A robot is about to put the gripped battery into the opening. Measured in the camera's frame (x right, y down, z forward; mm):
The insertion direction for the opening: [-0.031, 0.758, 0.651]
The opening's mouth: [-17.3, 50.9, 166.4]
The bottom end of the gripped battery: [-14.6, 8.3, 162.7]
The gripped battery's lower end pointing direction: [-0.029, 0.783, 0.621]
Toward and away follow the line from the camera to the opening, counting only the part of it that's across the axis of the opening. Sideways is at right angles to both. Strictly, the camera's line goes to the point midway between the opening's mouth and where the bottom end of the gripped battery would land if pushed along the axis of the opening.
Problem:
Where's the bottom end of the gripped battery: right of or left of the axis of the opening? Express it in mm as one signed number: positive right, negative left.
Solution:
4
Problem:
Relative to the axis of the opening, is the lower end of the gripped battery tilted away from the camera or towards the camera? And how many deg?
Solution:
towards, 2°
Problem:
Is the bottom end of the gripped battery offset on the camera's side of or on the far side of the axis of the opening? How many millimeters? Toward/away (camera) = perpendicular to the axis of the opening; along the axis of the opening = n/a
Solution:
far side, 25 mm
